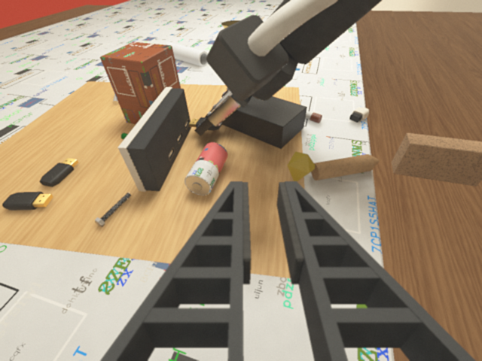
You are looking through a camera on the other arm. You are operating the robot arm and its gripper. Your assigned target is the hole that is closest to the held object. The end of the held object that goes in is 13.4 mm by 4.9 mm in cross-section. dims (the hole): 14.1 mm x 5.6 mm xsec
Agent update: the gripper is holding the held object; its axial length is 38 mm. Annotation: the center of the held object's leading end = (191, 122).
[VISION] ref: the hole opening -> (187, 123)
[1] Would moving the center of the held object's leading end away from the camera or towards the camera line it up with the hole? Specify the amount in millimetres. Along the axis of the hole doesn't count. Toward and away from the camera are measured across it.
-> Can't tell exactly from this view: somewhere between 5.0 mm towards and 10.0 mm away. A closer look or another angle would help.
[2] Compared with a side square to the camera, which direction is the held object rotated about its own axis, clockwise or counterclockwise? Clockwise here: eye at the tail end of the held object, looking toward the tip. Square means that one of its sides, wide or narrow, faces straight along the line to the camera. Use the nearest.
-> counterclockwise
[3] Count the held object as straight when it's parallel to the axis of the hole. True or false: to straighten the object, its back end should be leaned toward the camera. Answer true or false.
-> false
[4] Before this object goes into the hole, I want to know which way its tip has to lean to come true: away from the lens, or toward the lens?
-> Toward the lens
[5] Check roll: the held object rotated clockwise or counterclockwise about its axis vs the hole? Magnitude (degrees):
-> Unclear from this view: probably between 18 degrees clockwise and 24 degrees counterclockwise. I'd look again from closer, or from another side.
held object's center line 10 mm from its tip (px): (198, 123)
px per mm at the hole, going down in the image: 0.8
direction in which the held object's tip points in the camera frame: [-0.95, -0.13, 0.28]
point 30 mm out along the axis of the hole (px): (211, 124)
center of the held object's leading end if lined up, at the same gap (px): (191, 123)
